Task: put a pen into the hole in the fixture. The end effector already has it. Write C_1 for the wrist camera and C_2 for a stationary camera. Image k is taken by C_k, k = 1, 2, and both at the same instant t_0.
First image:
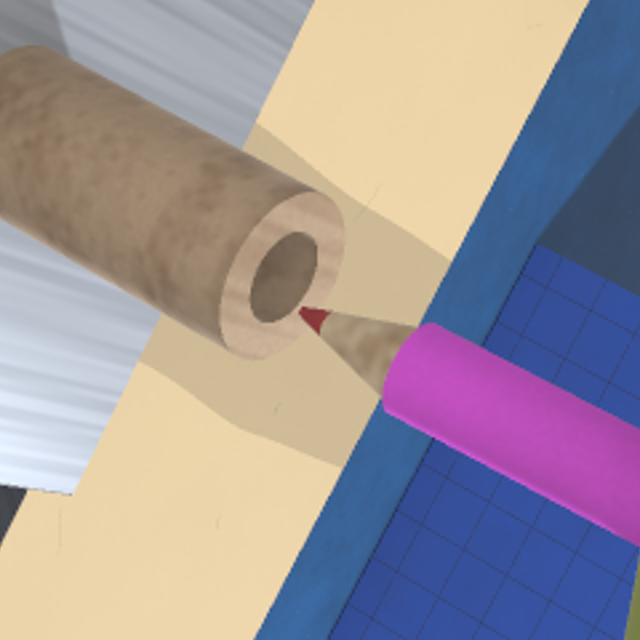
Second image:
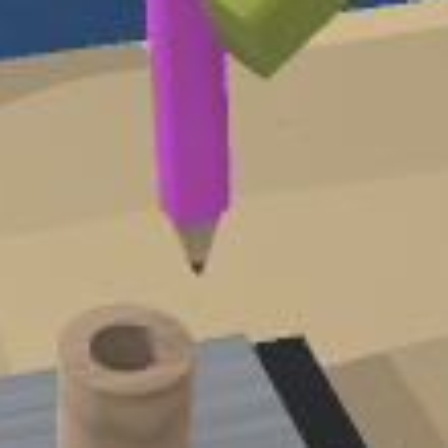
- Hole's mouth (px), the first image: [284, 277]
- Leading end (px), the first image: [301, 311]
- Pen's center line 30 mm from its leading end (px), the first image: [581, 457]
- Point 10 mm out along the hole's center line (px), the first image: [364, 321]
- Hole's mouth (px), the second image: [126, 347]
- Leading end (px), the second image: [198, 273]
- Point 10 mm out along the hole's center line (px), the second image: [127, 287]
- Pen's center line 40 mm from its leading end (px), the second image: [185, 17]
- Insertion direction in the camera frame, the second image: [0.04, 0.79, 0.62]
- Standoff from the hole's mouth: 9.4 mm
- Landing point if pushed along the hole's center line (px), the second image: [195, 329]
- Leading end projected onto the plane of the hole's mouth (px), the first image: [224, 267]
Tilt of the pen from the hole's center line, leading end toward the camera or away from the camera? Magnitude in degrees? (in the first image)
Toward, 5°
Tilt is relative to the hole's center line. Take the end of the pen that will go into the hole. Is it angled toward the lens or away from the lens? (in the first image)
Toward the lens
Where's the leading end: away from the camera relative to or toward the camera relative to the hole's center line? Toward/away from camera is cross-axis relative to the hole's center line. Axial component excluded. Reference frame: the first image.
Toward
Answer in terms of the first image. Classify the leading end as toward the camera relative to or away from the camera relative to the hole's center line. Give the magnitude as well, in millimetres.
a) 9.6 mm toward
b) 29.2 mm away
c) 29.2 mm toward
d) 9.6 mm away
a
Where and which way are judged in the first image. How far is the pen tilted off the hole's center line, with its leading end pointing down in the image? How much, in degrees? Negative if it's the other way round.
2
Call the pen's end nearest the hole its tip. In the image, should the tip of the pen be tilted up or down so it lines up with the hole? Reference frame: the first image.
up
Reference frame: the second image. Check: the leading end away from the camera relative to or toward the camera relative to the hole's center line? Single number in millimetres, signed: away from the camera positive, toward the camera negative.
4.3
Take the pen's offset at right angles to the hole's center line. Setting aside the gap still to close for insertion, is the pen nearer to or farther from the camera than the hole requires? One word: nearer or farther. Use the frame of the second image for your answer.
farther
